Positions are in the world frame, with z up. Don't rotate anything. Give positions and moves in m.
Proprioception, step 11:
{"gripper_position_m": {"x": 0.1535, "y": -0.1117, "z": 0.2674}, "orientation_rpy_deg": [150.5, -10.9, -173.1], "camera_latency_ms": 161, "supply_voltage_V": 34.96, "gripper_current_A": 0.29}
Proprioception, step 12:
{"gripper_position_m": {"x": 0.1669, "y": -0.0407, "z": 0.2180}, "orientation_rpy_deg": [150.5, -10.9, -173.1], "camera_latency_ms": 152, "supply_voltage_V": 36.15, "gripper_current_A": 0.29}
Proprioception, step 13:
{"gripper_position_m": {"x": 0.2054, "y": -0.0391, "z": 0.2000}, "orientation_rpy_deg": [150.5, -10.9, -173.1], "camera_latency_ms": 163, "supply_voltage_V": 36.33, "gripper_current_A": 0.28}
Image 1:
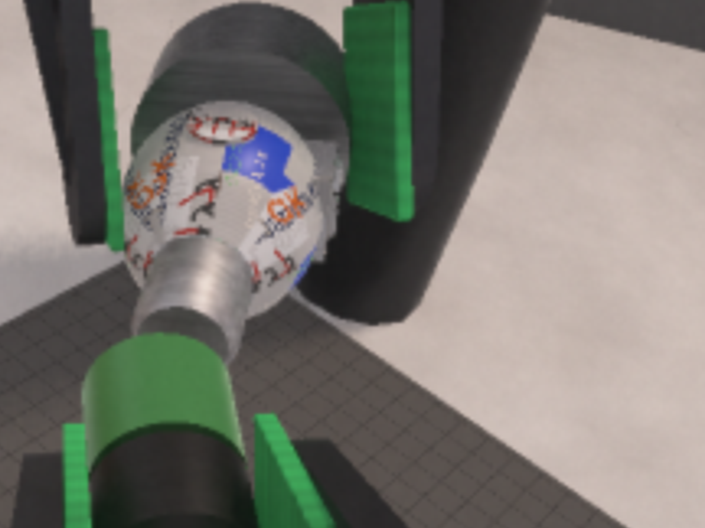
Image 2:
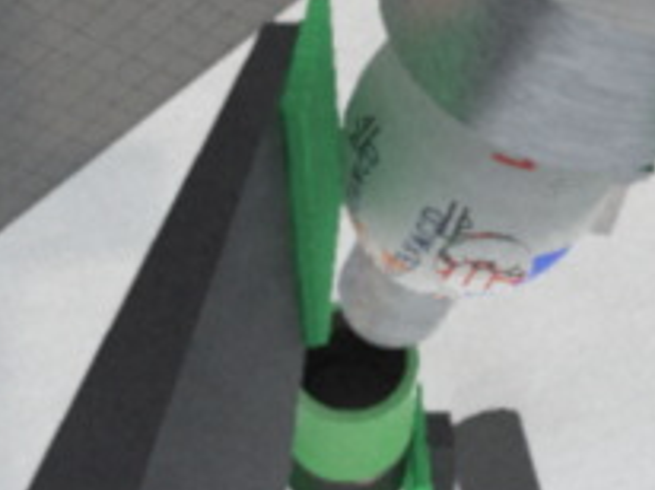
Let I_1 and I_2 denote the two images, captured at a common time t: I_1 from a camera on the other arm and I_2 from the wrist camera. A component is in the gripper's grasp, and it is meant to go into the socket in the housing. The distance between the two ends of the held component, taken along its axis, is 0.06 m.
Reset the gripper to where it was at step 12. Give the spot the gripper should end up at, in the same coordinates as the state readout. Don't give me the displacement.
{"x": 0.1669, "y": -0.0407, "z": 0.2180}
